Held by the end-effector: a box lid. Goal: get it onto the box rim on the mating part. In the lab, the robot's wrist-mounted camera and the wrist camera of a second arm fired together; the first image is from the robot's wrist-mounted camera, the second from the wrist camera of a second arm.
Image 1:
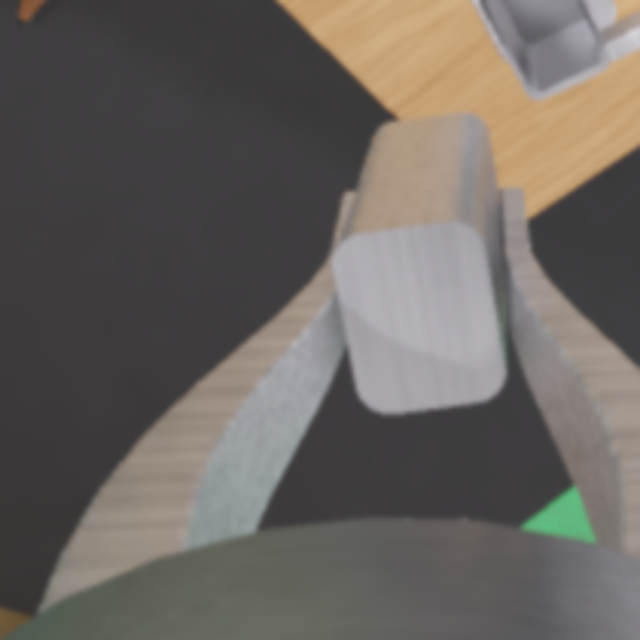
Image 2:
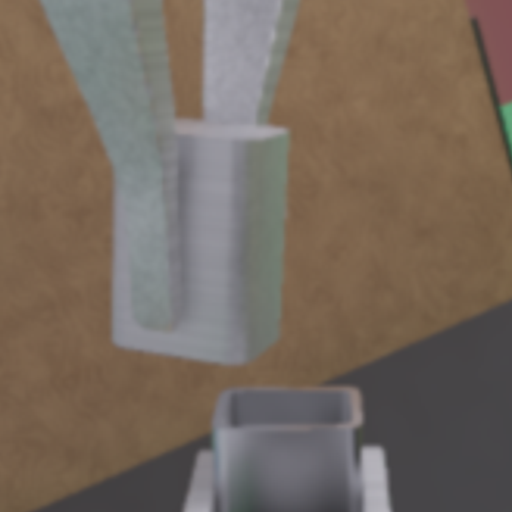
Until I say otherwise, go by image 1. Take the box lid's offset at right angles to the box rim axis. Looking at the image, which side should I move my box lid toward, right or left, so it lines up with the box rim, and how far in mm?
Right, 16.9 mm
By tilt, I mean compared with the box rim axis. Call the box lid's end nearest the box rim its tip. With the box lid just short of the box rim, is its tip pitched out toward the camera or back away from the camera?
Back away from the camera
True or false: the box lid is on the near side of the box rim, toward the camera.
False
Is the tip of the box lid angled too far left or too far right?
Too far right
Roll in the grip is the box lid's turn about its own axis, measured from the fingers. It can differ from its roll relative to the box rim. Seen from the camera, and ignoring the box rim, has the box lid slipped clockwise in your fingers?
No
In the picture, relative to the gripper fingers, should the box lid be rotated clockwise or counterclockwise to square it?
It should be rotated clockwise.
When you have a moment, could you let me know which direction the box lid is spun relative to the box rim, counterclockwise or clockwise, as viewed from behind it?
Clockwise
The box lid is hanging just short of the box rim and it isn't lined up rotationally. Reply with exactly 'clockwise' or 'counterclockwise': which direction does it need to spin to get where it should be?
counterclockwise
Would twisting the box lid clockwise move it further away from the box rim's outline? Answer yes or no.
Yes
